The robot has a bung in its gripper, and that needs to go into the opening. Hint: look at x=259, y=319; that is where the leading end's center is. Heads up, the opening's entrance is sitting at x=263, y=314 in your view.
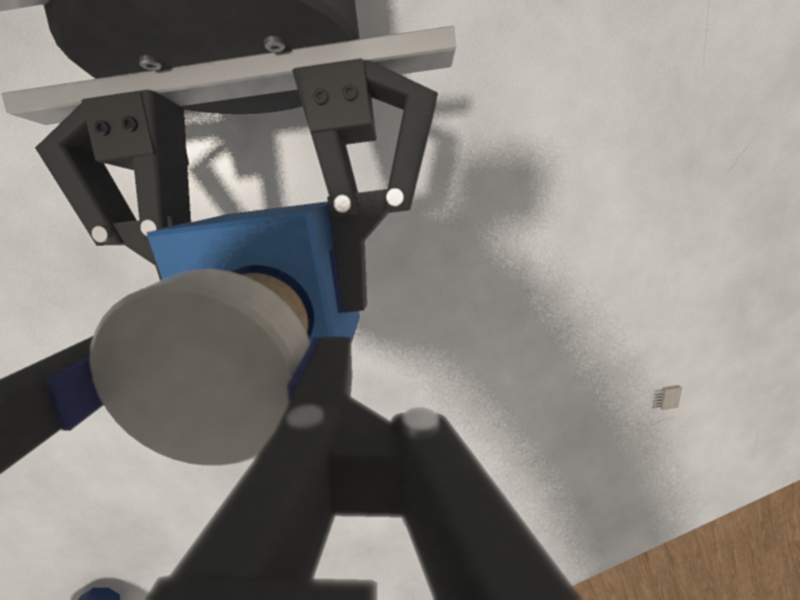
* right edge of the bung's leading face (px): x=307, y=319
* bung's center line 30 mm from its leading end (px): x=201, y=378
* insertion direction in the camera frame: [0.01, -0.33, 0.95]
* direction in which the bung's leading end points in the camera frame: [0.01, -0.32, 0.95]
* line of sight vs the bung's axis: 31°
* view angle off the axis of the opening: 30°
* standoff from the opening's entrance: 3.2 mm
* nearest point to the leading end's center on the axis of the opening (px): x=258, y=319
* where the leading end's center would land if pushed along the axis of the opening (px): x=264, y=315
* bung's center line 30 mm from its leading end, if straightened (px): x=201, y=378
